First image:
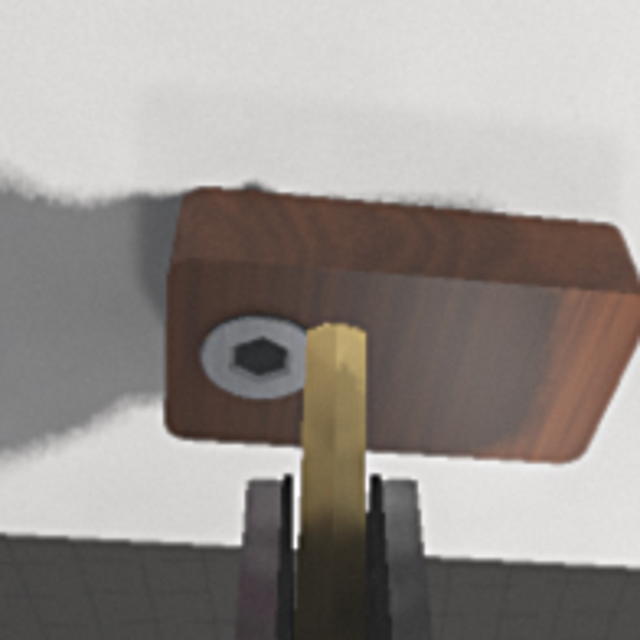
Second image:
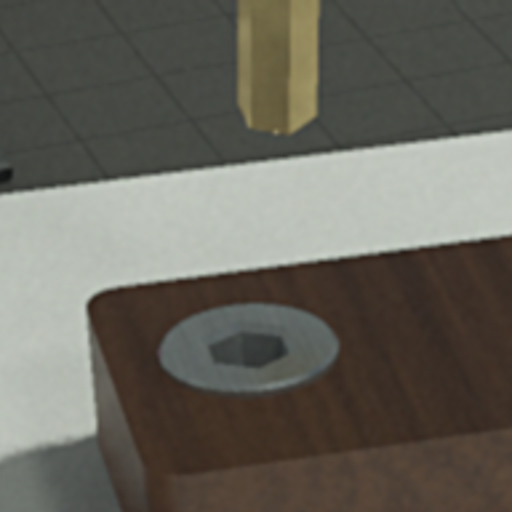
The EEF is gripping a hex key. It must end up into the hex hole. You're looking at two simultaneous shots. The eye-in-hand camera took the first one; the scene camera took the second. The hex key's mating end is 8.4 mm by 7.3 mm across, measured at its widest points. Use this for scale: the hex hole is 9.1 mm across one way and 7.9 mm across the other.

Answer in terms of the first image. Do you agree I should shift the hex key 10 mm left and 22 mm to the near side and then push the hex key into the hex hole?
No. That move goes the wrong way. Tilt the hex key's back end 16.6 deg to the near side, pivoting on its leading end. Twist it 5.7 deg clockwise, as seen from its back end. Move the hex key 10 mm left and 22 mm to the far side. Then slide it straight in.
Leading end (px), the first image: (335, 336)
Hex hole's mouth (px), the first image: (260, 360)
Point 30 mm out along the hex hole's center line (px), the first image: (248, 542)
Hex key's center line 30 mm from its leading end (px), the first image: (330, 593)
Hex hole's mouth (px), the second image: (248, 344)
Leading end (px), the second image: (277, 112)
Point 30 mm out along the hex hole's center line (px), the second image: (230, 79)
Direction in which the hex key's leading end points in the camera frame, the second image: [-0.10, 0.66, 0.75]
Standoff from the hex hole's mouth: 15 mm
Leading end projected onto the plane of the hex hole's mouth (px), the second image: (284, 238)
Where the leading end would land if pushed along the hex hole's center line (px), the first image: (334, 255)
